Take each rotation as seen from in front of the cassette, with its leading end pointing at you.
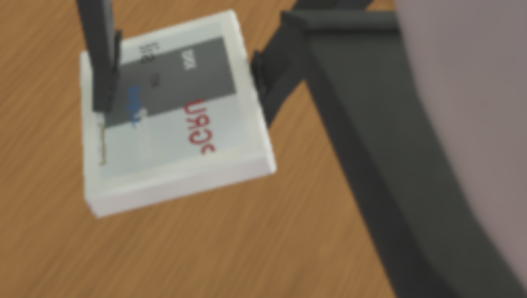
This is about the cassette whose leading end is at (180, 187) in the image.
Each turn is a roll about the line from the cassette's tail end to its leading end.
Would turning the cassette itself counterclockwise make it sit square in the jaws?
no
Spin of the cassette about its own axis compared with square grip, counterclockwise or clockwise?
counterclockwise
